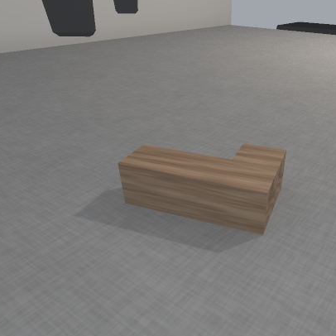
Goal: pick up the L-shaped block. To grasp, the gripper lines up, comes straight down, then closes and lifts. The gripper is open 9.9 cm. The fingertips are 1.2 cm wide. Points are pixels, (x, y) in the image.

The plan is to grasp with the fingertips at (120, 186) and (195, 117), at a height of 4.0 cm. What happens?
The fingers miss it, and close on air.
